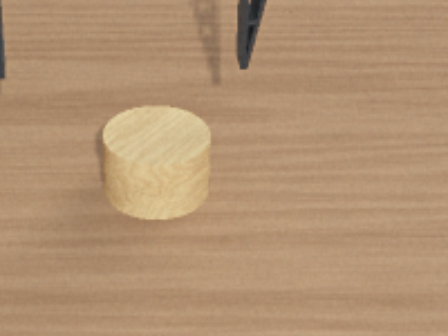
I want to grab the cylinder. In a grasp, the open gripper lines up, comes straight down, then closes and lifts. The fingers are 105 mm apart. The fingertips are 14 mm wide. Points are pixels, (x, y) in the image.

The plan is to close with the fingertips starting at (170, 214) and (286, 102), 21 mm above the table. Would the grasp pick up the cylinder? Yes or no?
No
